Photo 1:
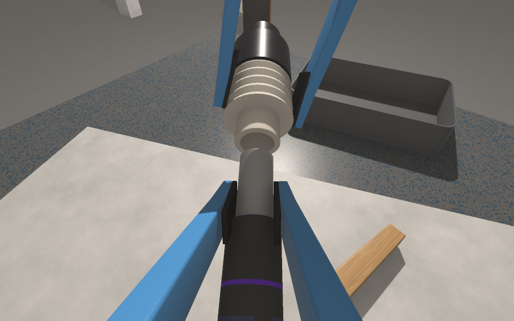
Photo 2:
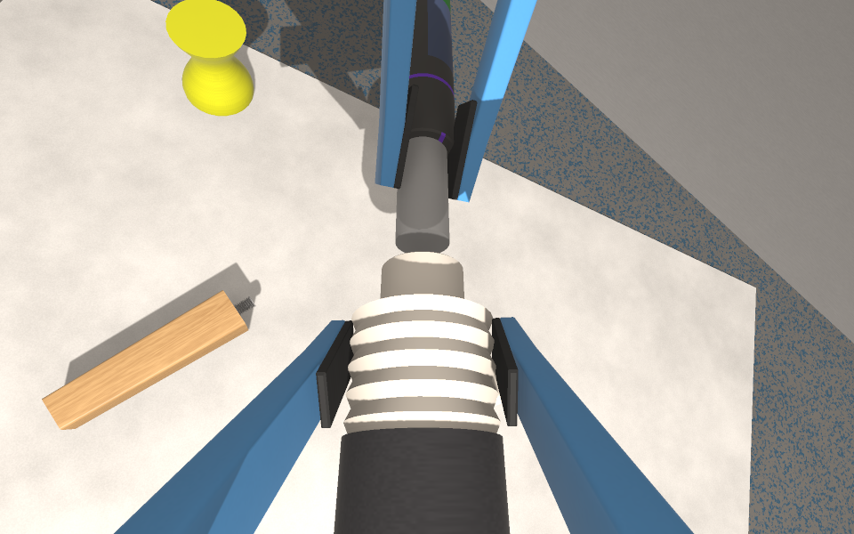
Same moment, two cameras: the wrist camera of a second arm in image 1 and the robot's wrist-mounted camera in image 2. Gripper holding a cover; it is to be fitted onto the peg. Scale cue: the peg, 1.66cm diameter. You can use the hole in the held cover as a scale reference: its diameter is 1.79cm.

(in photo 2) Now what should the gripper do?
It's lined up and straight, so guide it straight on.
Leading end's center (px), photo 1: (257, 143)
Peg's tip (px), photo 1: (256, 158)
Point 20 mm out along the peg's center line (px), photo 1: (257, 128)
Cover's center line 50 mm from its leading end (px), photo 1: (259, 81)
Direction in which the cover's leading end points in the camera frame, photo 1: [-0.03, 0.82, -0.57]
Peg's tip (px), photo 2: (422, 243)
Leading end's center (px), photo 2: (422, 270)
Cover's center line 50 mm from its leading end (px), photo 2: (422, 453)
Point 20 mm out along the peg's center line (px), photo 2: (422, 304)
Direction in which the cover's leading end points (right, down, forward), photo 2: [0.00, -0.89, 0.46]
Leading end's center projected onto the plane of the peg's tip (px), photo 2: (422, 243)
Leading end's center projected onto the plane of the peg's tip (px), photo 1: (256, 158)
